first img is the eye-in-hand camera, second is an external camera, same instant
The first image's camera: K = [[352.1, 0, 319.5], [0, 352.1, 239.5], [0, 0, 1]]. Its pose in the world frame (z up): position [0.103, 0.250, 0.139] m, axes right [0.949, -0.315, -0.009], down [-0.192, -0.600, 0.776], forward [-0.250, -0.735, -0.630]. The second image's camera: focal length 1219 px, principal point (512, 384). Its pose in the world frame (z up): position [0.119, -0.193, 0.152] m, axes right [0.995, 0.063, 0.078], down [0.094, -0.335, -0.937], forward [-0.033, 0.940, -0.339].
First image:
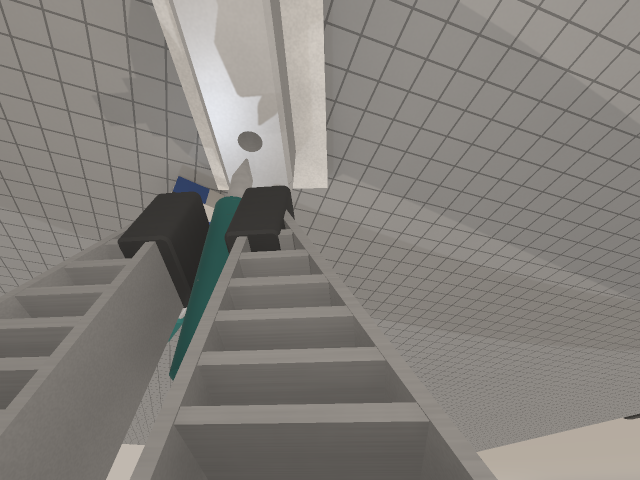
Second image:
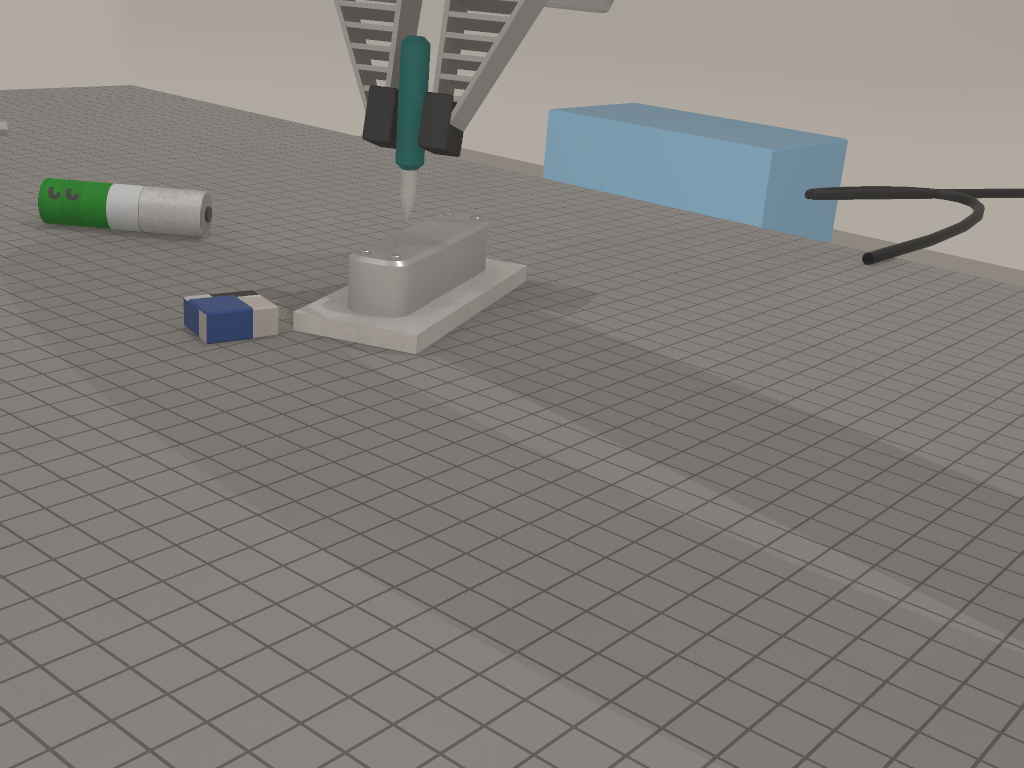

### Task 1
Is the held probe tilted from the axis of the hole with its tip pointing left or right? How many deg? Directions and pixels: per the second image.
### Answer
0 degrees

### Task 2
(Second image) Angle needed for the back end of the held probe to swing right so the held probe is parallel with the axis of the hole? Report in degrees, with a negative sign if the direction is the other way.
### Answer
0

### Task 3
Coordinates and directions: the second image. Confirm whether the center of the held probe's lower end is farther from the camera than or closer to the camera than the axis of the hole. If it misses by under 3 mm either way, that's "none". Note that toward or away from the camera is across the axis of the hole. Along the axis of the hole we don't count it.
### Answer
none

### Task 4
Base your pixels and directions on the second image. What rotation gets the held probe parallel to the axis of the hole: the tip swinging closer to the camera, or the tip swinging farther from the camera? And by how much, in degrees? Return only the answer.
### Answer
0 degrees
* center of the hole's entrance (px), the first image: (250, 141)
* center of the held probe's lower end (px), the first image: (246, 159)
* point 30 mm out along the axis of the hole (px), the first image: (232, 221)
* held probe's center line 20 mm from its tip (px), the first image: (234, 215)
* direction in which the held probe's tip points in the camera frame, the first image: [0.01, -0.78, 0.63]
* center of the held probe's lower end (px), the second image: (406, 219)
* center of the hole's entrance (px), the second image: (404, 244)
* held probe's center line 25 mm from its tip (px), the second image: (410, 143)
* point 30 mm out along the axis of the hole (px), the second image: (408, 154)
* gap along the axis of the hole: 8.5 mm
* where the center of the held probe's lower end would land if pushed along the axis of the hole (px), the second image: (405, 244)
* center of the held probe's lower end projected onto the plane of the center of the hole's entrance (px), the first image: (250, 140)

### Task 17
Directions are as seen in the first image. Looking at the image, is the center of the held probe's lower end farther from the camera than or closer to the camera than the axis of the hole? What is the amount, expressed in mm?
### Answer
0.5 mm closer
